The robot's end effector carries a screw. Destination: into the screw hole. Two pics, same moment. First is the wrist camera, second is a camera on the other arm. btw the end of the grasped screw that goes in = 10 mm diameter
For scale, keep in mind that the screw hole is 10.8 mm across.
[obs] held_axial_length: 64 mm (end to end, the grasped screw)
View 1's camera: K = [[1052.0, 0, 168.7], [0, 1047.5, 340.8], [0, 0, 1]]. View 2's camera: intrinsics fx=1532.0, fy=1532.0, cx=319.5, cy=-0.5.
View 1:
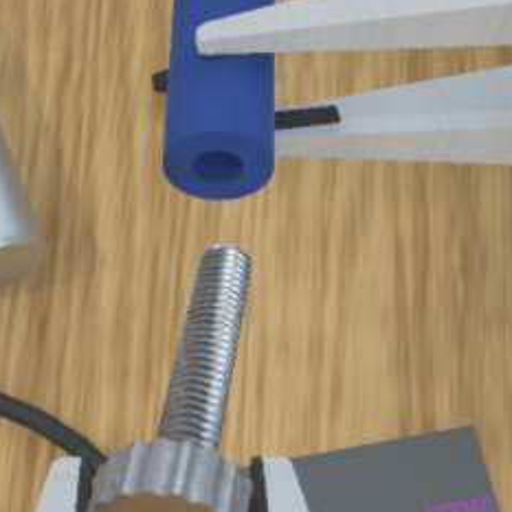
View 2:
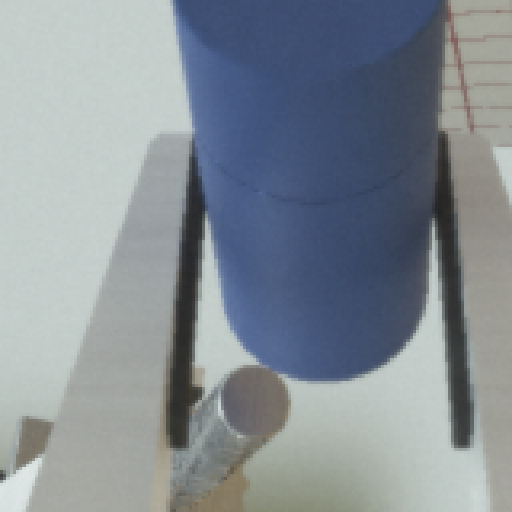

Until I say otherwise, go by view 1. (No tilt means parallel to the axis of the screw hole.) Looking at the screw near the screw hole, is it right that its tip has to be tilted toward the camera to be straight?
Yes
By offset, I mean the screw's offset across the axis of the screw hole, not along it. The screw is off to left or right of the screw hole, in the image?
Right
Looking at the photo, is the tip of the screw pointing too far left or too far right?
It's pointing too far right.
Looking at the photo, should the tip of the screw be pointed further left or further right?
It should be pointed further left.
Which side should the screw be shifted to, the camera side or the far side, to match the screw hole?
The far side, 9 mm.
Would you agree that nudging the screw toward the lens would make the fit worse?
Yes
